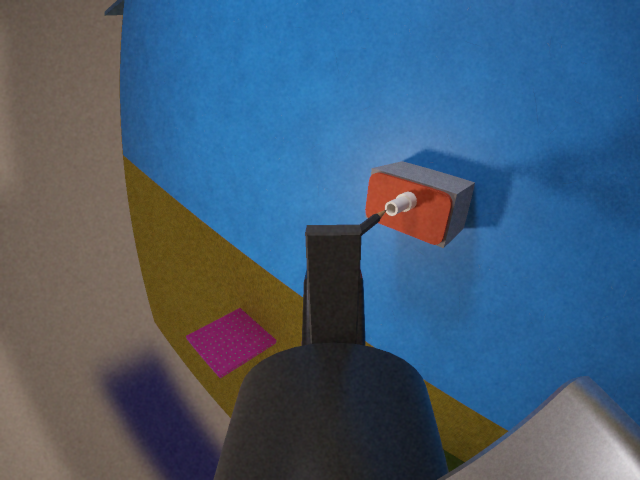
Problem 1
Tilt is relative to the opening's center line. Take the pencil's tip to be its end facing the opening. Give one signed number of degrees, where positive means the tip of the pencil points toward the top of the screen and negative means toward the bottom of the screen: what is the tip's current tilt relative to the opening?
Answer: 8
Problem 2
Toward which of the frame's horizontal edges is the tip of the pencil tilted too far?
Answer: Toward the top edge
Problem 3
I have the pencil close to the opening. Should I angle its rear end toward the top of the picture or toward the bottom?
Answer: Top
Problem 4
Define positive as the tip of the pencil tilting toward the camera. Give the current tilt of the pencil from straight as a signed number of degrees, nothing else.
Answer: 5
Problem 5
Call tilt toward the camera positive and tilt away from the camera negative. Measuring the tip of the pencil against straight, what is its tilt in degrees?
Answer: +5°
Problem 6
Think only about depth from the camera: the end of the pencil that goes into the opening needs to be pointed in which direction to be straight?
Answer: Away from the camera
